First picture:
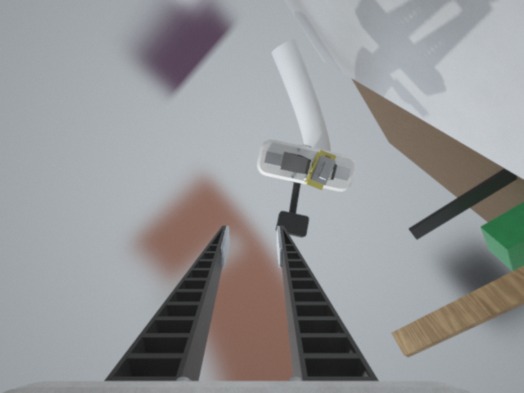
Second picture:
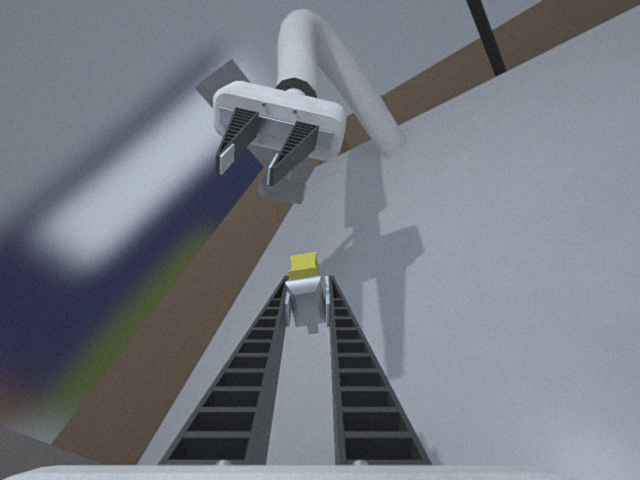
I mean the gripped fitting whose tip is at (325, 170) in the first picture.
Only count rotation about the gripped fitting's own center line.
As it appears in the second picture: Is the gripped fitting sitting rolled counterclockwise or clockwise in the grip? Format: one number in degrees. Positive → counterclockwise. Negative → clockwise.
9

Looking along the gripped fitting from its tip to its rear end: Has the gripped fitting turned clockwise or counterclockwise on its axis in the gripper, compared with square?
clockwise

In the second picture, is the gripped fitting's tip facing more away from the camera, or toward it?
away
